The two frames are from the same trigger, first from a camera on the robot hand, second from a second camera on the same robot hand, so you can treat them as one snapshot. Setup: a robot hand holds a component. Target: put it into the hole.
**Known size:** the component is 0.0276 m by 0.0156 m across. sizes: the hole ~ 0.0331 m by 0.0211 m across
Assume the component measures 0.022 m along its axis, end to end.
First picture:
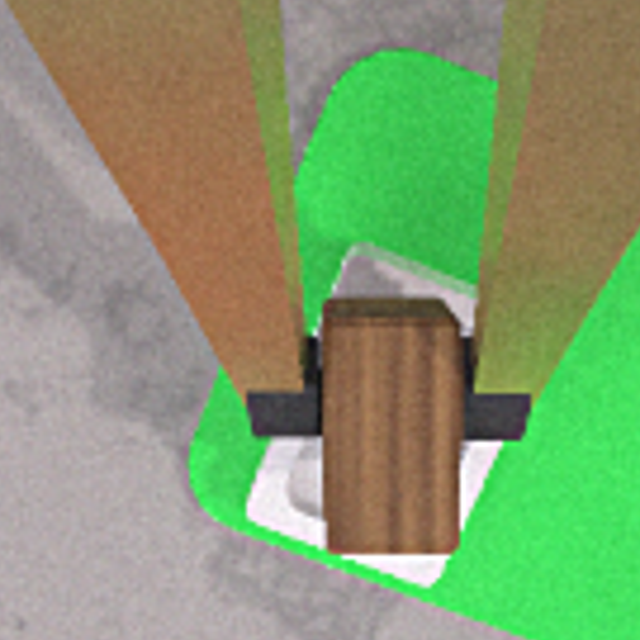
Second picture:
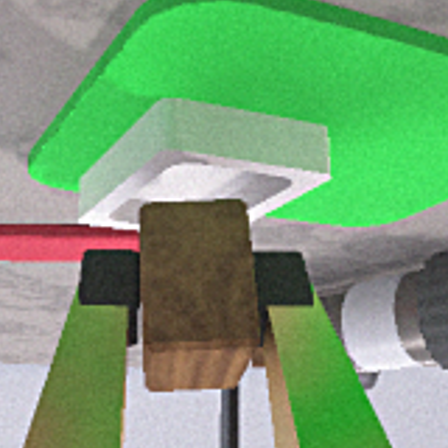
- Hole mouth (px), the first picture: (394, 426)
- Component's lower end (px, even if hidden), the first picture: (383, 403)
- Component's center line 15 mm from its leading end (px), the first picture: (390, 428)
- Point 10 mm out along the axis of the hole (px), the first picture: (394, 453)
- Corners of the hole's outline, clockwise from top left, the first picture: (367, 286), (515, 346), (418, 557), (277, 504)
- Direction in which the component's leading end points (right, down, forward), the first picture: [-0.05, -0.22, 0.97]
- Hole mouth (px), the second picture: (195, 201)
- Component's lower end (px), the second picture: (188, 235)
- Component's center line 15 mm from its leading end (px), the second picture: (194, 328)
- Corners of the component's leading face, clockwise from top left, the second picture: (144, 202), (240, 198), (224, 262), (144, 266)
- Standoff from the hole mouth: 7 mm
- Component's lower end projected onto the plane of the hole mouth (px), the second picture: (188, 190)
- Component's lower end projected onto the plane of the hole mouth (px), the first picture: (383, 385)
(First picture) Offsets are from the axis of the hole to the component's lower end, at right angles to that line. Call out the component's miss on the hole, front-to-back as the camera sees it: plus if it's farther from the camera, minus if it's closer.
-6 mm
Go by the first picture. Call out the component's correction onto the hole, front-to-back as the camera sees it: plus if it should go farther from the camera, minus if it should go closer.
+6 mm
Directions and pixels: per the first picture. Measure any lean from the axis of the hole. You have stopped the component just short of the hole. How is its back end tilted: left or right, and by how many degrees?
Right, 3°
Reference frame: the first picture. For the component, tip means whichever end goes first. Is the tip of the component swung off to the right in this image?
No.
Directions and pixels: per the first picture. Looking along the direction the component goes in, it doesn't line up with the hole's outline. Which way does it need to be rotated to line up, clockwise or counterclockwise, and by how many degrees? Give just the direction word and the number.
clockwise 22
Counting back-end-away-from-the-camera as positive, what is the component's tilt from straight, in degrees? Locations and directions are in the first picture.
-8 degrees
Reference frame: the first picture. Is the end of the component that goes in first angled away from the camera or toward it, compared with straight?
away
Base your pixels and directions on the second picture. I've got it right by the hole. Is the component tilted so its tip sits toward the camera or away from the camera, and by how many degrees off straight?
Tip away from the camera, 7°
